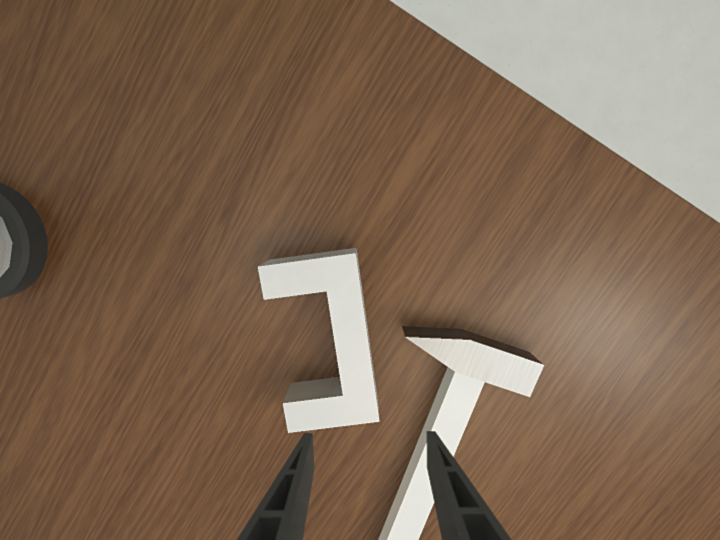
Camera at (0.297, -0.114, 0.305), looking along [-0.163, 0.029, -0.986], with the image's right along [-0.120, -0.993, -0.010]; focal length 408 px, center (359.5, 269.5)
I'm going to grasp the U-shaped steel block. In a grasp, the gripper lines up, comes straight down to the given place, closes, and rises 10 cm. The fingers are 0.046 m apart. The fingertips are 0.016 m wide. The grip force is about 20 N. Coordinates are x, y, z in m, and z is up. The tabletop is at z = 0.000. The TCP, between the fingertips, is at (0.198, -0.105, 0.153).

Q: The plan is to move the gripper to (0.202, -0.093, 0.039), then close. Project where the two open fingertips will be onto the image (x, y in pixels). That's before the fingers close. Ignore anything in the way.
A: (315, 345) and (383, 344)

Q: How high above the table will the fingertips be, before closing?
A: 0.039 m

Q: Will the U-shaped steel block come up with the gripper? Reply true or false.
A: false
